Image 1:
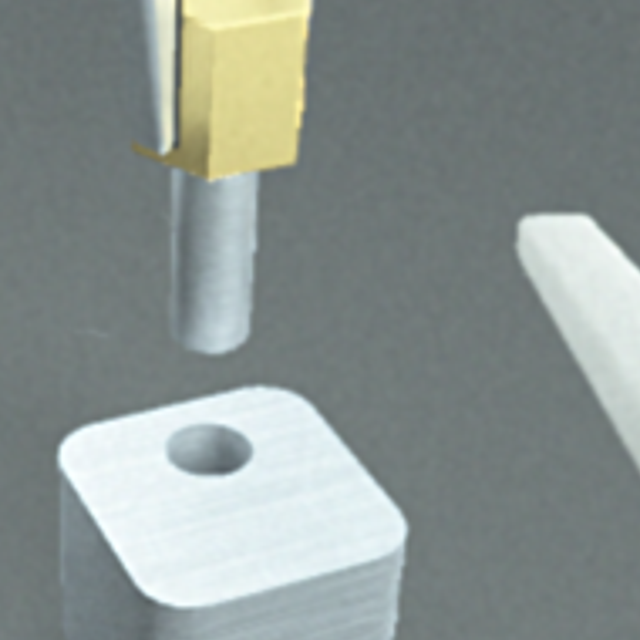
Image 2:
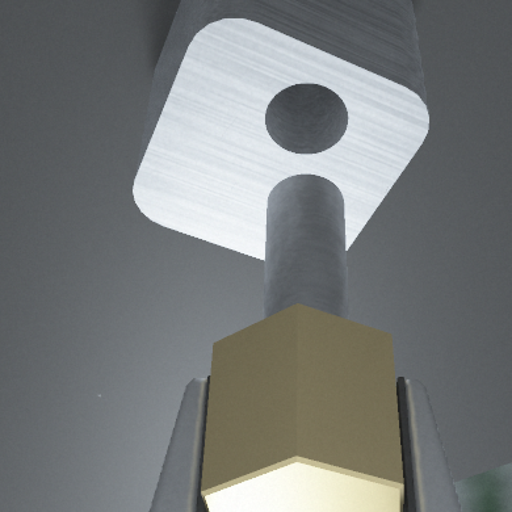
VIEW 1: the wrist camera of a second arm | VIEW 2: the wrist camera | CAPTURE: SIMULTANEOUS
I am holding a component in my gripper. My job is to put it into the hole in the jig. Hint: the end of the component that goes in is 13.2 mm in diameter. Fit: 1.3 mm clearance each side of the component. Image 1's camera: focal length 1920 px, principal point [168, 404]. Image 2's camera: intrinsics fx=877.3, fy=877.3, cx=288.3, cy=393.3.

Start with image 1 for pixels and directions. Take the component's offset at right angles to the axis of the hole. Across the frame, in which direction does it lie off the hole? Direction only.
left
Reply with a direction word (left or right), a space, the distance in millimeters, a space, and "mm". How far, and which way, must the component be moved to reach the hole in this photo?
right 0.7 mm
